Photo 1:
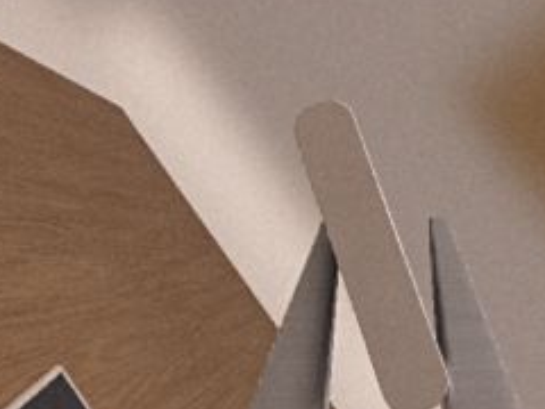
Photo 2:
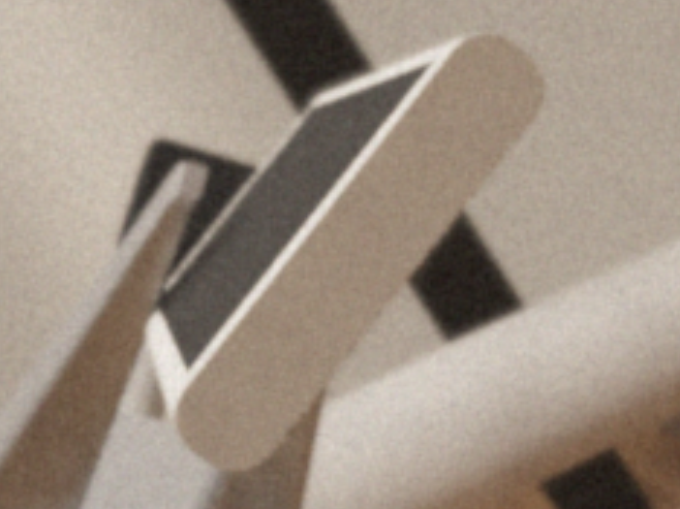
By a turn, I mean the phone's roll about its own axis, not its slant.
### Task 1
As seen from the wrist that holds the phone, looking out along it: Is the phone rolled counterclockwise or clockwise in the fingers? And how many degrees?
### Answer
Counterclockwise, 21°
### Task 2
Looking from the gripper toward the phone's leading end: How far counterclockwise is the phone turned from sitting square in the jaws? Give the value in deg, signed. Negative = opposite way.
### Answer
21
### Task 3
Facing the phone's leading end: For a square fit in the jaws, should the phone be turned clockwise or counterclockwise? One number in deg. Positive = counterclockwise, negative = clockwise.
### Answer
21
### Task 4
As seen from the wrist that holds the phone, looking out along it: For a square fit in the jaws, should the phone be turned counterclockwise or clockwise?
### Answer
Clockwise
